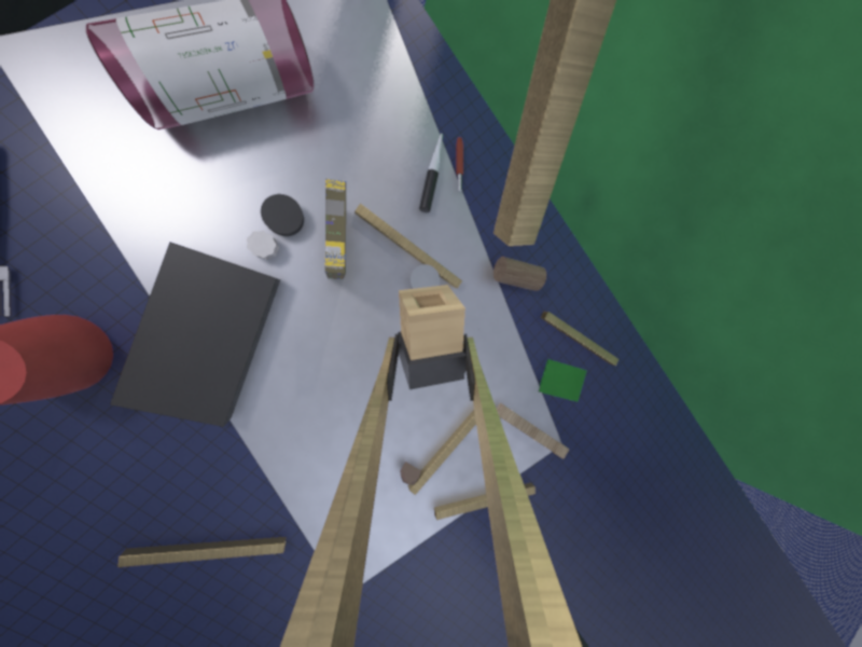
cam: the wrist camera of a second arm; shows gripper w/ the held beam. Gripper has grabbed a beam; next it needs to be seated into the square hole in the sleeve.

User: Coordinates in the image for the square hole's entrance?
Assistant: [430, 298]
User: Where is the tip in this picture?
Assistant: [513, 238]
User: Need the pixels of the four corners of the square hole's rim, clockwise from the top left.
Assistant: [414, 294], [439, 291], [446, 303], [420, 306]
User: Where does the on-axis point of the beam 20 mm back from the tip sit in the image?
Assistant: [532, 171]
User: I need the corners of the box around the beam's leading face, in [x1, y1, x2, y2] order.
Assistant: [492, 231, 535, 245]
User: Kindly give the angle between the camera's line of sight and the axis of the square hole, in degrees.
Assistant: 62.4
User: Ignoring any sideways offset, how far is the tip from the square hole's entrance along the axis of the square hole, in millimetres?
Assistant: 29.2 mm
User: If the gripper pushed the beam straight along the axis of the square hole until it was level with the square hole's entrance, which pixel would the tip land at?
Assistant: [502, 316]
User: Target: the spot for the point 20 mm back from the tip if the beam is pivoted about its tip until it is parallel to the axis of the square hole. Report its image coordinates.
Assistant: [523, 169]
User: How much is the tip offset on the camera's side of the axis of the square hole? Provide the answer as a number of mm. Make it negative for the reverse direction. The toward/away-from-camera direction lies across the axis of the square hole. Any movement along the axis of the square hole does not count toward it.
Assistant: 10.1
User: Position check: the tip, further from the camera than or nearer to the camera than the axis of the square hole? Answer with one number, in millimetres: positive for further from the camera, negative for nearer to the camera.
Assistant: -10.1
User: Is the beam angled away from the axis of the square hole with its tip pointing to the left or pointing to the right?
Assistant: Left
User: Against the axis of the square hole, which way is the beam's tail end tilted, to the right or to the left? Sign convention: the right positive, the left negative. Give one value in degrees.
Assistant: 6.7
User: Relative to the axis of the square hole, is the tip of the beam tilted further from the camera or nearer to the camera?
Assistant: Further
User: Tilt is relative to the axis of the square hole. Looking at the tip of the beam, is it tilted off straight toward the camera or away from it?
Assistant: Away
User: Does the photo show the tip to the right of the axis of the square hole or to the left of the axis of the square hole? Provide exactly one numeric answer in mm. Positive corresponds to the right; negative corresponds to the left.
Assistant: 28.3
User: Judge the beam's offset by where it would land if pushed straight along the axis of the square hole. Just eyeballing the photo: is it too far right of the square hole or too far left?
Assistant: It's too far right.
